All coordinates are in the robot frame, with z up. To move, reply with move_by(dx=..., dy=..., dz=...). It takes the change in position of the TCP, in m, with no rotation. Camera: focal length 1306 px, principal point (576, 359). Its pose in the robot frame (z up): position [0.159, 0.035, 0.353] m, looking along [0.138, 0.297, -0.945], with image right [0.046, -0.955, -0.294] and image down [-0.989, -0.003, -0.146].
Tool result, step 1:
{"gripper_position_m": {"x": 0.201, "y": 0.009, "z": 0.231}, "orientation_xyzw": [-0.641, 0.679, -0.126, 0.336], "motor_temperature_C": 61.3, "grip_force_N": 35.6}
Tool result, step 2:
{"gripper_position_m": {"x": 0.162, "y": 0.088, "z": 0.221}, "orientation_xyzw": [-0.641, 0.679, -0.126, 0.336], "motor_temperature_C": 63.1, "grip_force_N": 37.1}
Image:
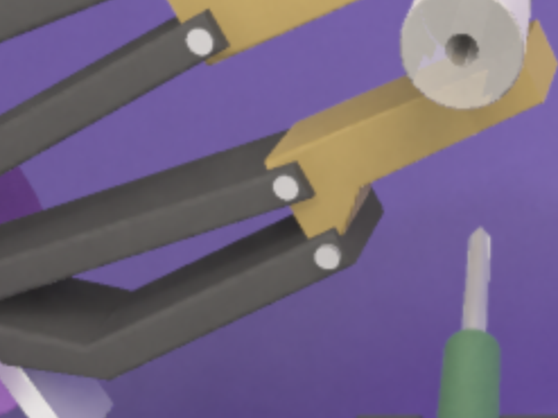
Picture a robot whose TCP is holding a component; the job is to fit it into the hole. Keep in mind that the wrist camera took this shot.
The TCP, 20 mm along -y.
move_by(dx=0.000, dy=-0.020, dz=0.000)
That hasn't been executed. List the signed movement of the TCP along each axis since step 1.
{"x": -0.039, "y": 0.079, "z": -0.010}
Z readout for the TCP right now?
0.221 m
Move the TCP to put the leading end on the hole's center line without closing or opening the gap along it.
move_by(dx=0.023, dy=-0.002, dz=0.017)
